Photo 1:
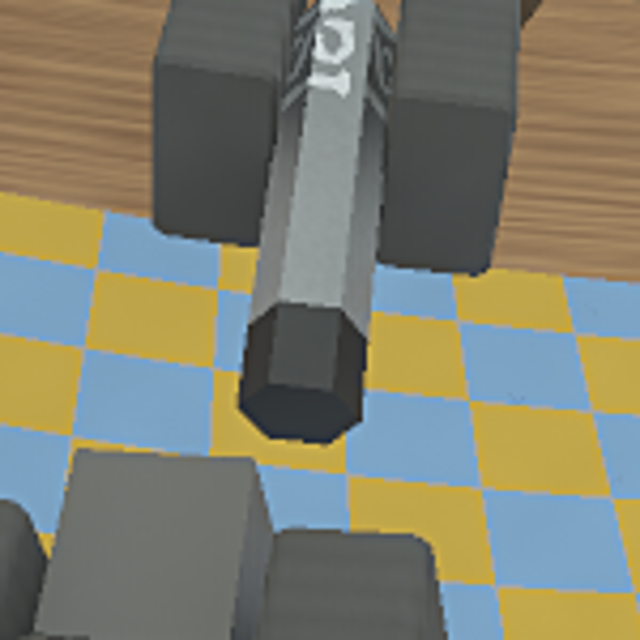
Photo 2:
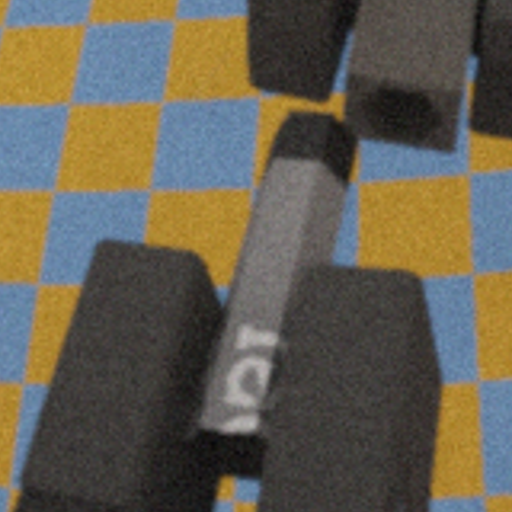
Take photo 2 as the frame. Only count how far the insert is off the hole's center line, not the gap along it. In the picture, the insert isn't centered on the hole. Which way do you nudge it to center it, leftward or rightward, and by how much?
Rightward, 8 mm
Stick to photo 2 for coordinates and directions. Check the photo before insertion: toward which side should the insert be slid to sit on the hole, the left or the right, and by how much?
The right, 8 mm
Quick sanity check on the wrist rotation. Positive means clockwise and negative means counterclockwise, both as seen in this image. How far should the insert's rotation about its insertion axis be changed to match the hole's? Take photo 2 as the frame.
10°
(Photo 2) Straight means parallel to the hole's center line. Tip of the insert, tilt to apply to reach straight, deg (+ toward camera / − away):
6°
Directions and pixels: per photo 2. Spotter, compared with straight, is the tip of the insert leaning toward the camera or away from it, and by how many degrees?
Away from the camera, 6°
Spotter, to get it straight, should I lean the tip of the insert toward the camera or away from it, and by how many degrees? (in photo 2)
Toward the camera, 6°
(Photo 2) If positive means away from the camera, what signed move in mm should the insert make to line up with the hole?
+1 mm
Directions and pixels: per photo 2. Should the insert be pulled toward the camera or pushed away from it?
pushed
